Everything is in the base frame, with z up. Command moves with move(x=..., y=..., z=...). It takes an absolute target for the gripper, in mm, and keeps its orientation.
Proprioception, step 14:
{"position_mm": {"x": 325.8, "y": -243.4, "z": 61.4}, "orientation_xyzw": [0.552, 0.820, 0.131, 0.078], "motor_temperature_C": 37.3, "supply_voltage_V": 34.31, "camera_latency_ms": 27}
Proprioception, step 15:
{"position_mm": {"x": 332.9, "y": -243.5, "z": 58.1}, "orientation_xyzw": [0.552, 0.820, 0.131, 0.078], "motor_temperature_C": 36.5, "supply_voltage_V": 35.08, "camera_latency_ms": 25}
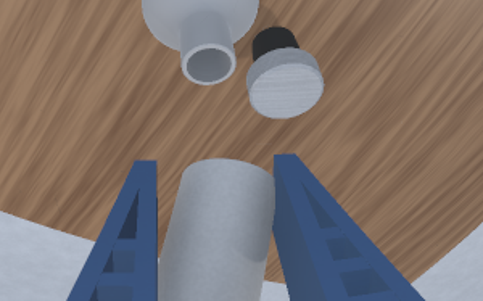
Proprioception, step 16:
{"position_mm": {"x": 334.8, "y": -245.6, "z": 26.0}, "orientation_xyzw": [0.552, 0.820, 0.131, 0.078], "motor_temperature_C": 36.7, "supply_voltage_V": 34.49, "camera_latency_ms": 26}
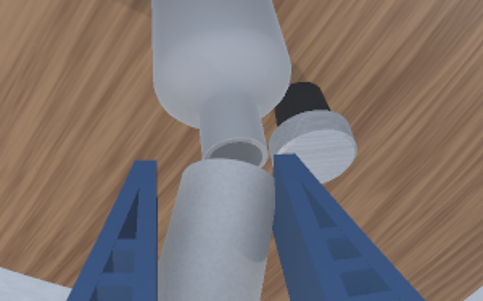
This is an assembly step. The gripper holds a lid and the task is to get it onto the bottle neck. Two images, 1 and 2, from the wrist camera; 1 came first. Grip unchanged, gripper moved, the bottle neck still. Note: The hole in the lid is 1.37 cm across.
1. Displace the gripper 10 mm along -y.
move(x=334.8, y=-255.6, z=26.0)
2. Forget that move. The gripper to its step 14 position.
move(x=325.8, y=-243.4, z=61.4)
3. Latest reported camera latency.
26 ms
